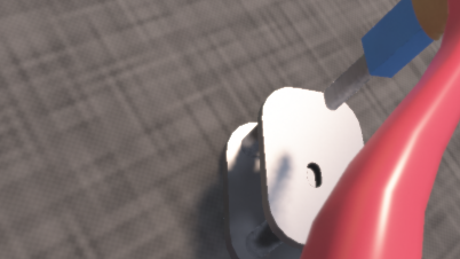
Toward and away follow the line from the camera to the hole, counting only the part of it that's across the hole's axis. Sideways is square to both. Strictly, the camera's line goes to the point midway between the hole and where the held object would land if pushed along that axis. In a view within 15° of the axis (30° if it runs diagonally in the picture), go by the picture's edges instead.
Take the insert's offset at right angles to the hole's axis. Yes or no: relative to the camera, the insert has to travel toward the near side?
Yes
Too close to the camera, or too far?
Too far.
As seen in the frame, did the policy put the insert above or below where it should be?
Above
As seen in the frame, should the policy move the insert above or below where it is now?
Below
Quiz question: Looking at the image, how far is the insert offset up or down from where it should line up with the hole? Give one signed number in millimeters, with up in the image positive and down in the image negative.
+8.5 mm
